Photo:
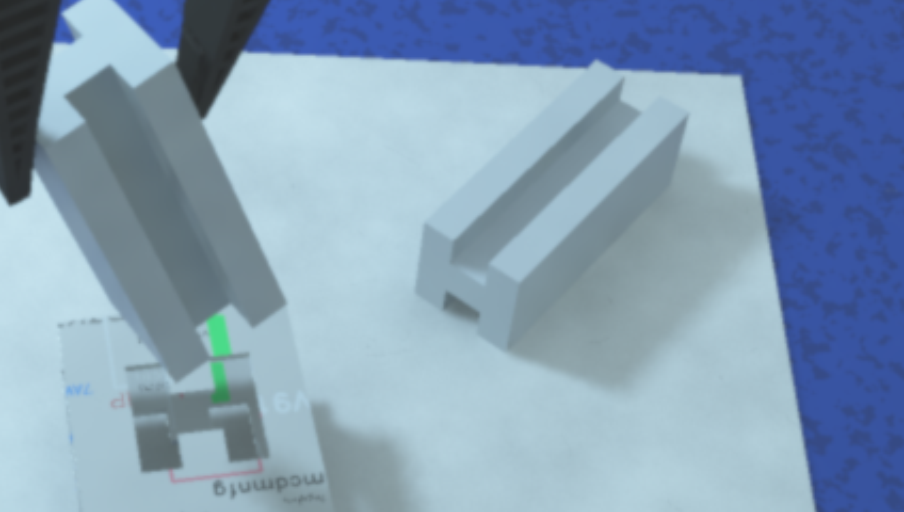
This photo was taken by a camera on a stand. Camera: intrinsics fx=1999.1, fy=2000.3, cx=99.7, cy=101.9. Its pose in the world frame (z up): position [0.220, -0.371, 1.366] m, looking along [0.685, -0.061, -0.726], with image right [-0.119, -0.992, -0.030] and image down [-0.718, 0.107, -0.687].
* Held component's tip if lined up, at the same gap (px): (197, 303)
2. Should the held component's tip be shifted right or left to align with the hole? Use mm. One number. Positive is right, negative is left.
0.0
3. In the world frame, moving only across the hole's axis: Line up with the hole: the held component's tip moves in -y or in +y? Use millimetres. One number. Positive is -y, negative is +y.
0.0
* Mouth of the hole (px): (196, 411)
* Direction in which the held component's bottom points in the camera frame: [0.34, 0.65, 0.68]
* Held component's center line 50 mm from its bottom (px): (137, 188)
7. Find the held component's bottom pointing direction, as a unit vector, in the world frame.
[-0.05, -0.31, -0.95]
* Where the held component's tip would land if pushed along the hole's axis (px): (196, 411)
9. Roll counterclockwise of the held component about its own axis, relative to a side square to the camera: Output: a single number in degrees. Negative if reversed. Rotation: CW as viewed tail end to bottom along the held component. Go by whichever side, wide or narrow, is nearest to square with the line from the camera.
10
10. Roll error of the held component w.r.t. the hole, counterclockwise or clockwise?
Counterclockwise
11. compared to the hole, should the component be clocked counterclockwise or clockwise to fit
clockwise
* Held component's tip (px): (197, 303)
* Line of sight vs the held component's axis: 41°
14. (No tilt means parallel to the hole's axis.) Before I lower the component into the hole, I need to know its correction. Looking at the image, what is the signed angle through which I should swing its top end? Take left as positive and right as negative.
-18°
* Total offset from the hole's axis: 0.0 mm
